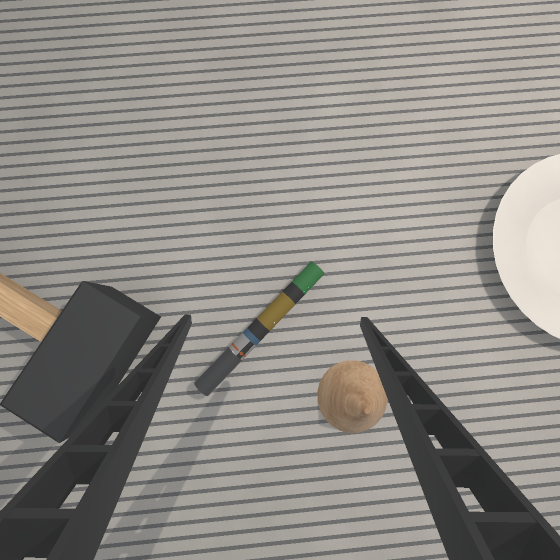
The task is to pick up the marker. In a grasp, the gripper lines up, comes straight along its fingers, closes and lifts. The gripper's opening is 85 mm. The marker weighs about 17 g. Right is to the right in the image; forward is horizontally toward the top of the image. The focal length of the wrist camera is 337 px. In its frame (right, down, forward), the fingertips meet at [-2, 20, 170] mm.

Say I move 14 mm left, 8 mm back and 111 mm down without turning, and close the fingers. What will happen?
It slips out of the fingers as they lift.

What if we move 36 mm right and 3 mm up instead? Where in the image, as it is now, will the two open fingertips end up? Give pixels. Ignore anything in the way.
[262, 319] and [434, 321]

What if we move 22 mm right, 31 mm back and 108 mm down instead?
[250, 357] and [355, 359]
